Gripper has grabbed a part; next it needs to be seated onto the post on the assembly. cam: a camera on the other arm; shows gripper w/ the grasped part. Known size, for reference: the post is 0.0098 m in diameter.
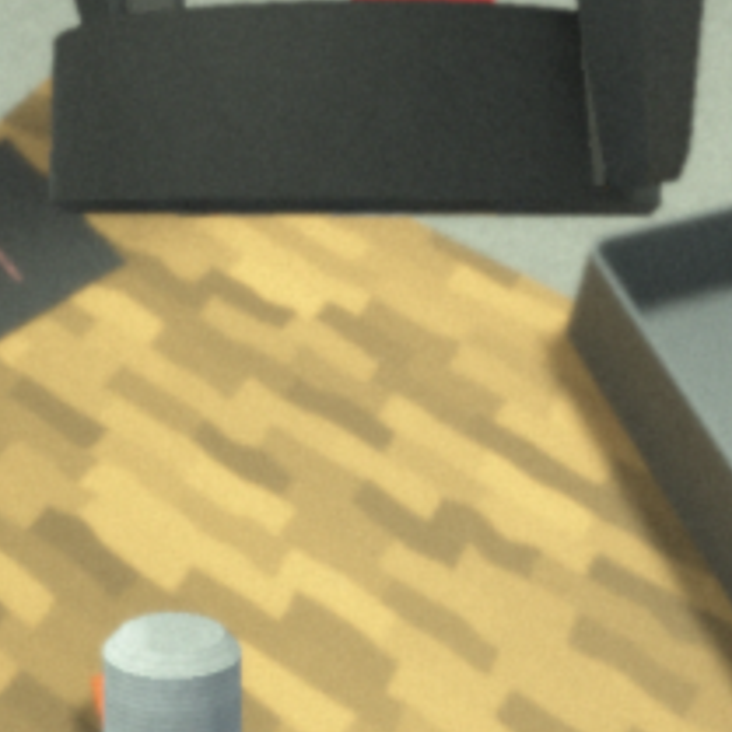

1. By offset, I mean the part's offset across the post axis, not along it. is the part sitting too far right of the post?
yes
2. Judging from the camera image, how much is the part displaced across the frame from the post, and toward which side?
12.5 mm toward the right
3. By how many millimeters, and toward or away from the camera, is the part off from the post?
2.0 mm toward the camera.
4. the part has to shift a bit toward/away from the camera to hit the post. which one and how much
away, 2.0 mm
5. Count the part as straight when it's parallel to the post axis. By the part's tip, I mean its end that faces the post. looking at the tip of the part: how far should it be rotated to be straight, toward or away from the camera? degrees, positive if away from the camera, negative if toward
+4.6°
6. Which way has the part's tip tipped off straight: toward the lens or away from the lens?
Toward the lens, by 4.6°.
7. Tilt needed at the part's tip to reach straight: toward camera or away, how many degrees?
Away, 4.6°
